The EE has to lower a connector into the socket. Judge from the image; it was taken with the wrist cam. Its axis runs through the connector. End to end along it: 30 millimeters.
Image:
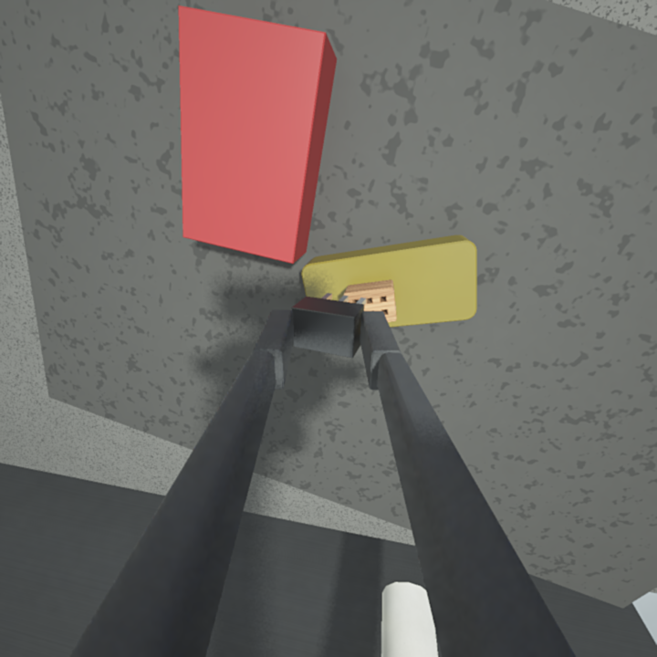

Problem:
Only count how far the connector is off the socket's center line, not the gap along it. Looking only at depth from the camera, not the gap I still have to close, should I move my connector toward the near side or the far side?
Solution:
Toward the far side.
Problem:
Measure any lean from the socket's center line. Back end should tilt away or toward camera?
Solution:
toward
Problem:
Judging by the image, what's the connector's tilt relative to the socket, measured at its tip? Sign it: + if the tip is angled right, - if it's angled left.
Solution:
10.5°
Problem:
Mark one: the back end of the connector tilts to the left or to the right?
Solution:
left
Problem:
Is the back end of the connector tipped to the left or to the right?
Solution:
left
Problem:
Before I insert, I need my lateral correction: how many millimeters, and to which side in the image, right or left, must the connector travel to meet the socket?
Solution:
12.2 mm, right
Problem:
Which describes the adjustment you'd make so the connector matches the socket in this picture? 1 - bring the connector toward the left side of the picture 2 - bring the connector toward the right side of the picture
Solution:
2
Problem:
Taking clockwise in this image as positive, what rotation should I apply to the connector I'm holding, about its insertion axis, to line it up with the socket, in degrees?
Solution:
-11.2°
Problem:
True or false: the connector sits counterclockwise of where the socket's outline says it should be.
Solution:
False.
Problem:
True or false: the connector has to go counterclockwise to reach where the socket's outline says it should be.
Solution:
True.
